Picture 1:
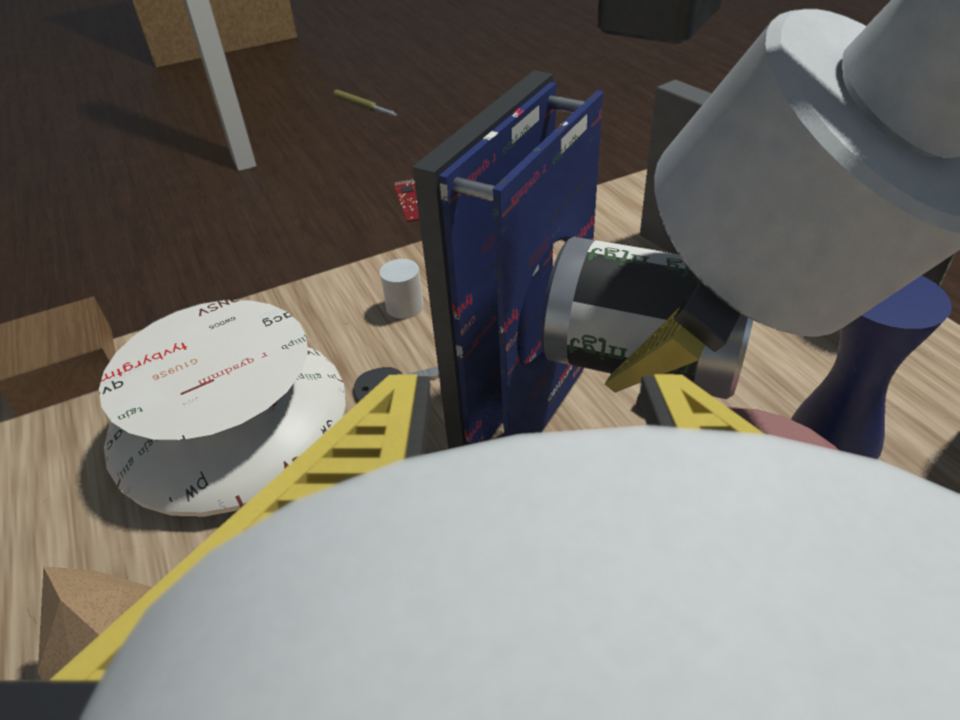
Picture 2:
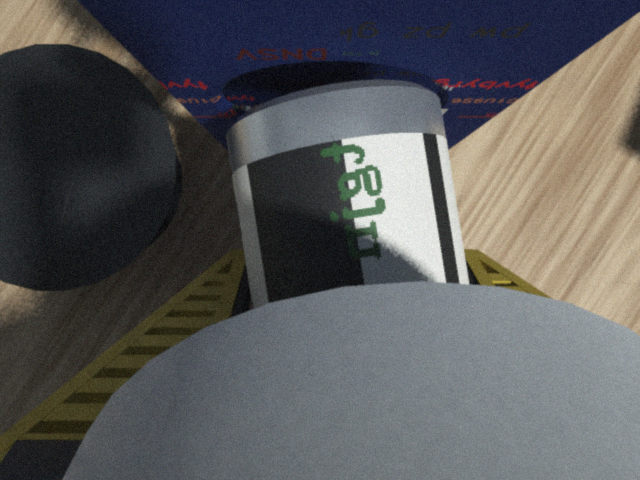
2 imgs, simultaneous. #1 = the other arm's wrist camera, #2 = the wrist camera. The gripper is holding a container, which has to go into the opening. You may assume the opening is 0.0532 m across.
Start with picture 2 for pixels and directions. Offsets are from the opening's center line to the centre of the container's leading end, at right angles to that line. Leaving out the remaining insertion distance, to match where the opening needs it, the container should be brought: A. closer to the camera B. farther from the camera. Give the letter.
B
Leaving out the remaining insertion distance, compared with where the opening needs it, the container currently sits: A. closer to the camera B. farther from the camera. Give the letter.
A
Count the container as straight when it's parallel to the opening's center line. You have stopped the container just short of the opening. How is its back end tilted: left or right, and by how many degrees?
Right, 9.0°
